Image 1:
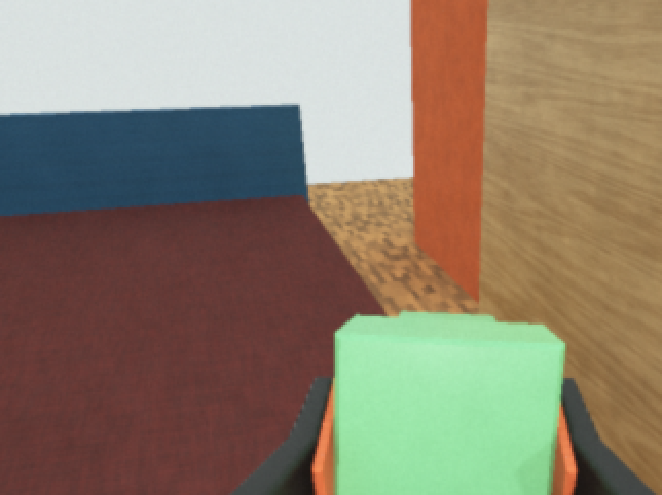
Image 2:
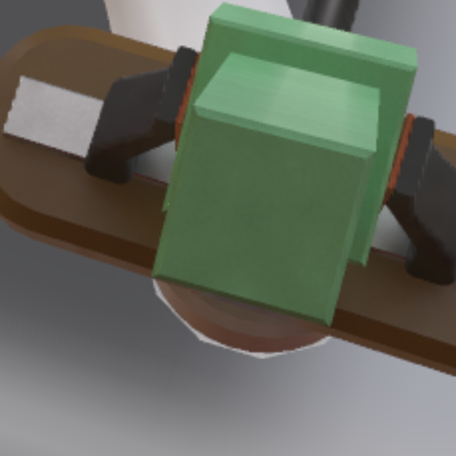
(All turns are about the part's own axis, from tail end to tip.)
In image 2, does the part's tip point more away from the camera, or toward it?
Toward

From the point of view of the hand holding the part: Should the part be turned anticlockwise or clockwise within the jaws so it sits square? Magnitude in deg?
Anticlockwise, 3°

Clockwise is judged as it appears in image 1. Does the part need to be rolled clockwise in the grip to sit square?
No

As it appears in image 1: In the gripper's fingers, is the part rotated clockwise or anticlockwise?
Clockwise
